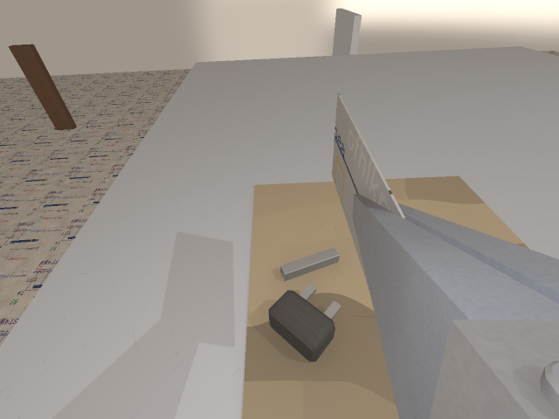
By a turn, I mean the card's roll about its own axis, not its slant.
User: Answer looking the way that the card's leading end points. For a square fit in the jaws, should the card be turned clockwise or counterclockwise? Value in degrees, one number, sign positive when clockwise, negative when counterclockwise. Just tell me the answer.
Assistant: 3
